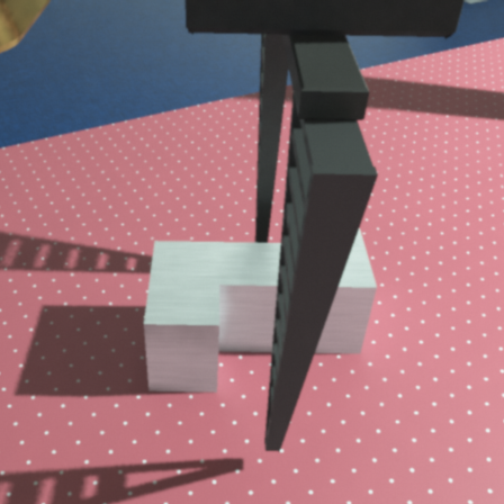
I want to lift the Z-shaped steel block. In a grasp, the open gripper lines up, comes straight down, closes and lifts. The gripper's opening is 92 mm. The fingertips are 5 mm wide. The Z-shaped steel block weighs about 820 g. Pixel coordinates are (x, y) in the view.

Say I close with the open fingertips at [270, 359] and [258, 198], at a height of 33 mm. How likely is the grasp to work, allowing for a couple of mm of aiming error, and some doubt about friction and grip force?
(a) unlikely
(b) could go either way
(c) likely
b
